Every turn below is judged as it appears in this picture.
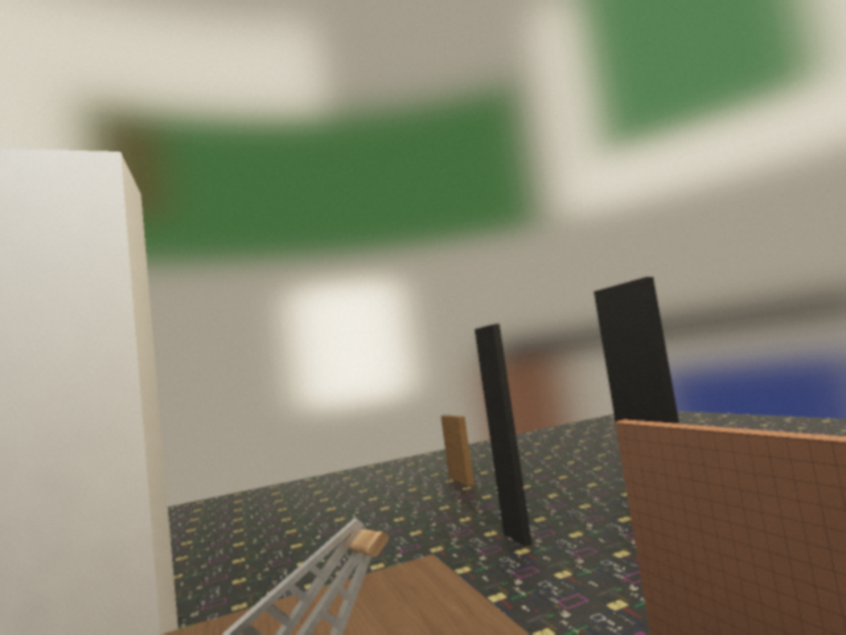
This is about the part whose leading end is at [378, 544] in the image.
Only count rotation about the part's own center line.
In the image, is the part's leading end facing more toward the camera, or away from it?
Toward
